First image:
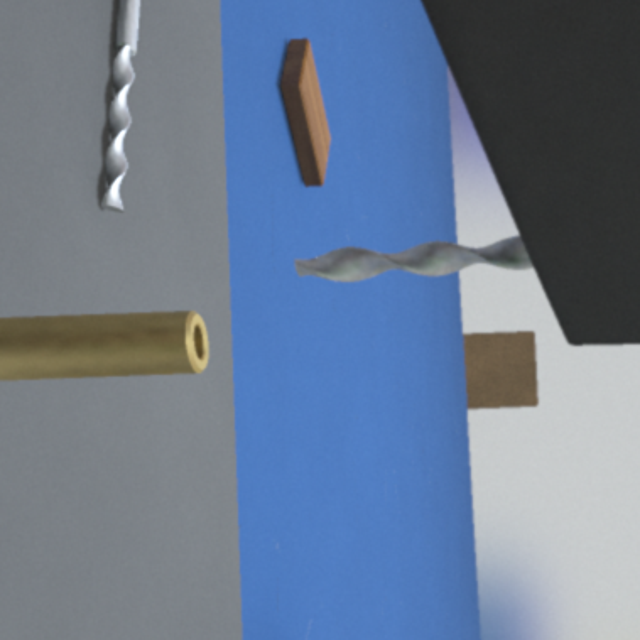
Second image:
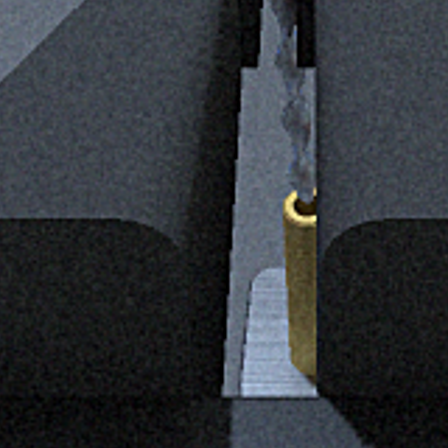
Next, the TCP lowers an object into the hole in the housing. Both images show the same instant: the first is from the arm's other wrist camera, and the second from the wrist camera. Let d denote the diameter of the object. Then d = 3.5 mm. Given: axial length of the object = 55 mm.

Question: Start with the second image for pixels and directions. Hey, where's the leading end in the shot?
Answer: (303, 193)
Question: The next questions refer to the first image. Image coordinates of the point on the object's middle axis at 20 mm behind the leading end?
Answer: (496, 254)
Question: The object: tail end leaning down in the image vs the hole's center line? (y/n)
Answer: No
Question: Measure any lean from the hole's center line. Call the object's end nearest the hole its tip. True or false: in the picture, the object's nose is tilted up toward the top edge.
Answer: False
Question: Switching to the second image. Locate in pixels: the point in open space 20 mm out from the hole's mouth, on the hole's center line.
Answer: (303, 89)
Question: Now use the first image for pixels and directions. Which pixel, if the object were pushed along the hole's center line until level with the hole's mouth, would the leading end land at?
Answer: (172, 272)
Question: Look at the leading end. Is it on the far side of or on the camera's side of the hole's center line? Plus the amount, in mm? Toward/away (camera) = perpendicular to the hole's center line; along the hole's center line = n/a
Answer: Camera's side, 6 mm
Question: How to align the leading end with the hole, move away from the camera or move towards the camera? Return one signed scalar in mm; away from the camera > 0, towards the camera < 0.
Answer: 6
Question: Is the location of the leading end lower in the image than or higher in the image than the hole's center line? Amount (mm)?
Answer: Higher, 7 mm
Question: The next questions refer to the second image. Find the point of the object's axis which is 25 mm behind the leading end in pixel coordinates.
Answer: (286, 28)
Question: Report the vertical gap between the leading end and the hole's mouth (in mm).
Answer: 12 mm
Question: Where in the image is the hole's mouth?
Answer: (307, 204)
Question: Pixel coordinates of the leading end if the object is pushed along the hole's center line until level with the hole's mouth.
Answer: (305, 265)
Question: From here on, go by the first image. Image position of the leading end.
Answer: (298, 267)
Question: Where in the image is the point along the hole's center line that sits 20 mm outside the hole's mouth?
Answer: (387, 335)
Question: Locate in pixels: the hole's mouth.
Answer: (199, 342)
